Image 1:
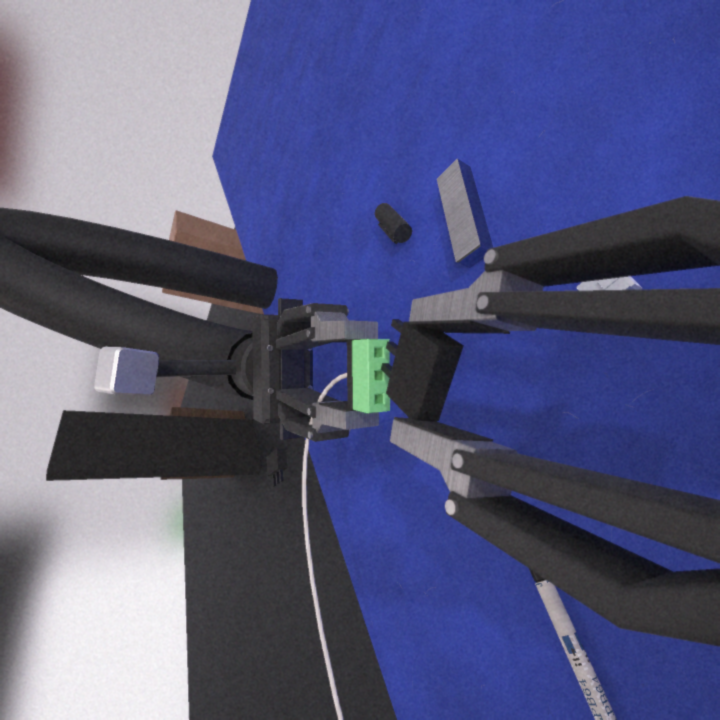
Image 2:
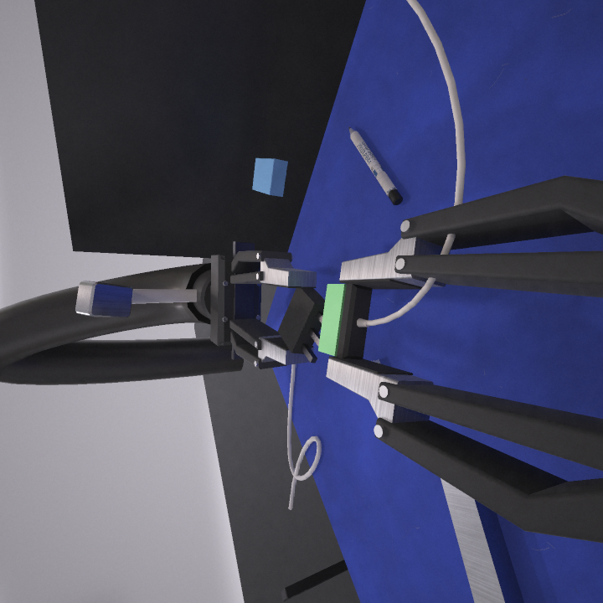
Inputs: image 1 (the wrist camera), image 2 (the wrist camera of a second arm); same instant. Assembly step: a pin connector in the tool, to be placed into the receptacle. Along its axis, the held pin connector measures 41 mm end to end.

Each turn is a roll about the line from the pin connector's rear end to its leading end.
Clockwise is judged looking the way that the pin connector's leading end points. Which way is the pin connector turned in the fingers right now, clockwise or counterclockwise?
counterclockwise
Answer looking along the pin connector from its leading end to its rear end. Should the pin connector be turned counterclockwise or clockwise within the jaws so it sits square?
counterclockwise
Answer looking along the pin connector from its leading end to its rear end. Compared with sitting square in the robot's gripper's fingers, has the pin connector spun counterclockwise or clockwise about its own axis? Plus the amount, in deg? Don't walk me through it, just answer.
12° clockwise
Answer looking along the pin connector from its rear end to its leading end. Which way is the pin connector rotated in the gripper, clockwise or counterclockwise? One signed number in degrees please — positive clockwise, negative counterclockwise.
-12
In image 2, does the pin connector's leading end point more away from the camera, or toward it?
toward
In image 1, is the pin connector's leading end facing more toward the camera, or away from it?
away
